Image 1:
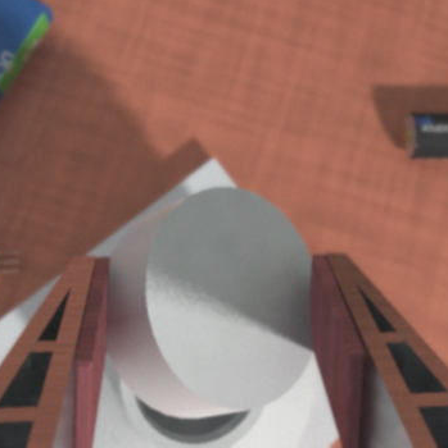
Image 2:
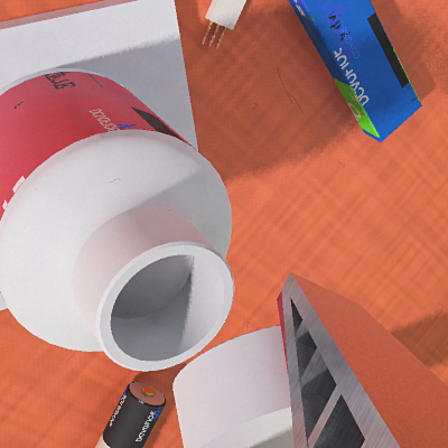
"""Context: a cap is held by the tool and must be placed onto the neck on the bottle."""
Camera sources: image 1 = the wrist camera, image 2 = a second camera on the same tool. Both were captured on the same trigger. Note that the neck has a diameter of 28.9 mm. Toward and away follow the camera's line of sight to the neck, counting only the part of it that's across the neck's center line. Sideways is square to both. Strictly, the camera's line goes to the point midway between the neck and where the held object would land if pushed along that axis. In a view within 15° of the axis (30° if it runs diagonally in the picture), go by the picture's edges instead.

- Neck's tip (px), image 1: (197, 371)
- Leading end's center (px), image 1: (189, 307)
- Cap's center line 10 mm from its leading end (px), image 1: (223, 296)
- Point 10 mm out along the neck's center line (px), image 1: (199, 373)
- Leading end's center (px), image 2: (262, 363)
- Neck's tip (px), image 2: (169, 308)
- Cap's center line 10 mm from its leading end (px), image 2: (275, 416)
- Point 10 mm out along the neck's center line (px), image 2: (189, 335)
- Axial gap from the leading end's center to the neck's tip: 20.4 mm
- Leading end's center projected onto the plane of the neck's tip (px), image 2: (216, 307)
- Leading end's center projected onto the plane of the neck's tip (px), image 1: (185, 312)
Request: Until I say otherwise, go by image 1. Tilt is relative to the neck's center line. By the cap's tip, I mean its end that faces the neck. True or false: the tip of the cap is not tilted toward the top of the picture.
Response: True
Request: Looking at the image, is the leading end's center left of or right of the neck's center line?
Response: Left
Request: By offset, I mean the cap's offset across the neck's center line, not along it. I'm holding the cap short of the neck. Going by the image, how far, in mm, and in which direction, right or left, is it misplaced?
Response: 2.6 mm, left
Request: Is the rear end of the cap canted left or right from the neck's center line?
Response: Right
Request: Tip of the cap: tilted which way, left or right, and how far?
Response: 31° to the left
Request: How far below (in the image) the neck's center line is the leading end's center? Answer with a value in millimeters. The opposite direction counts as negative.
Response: -10.2
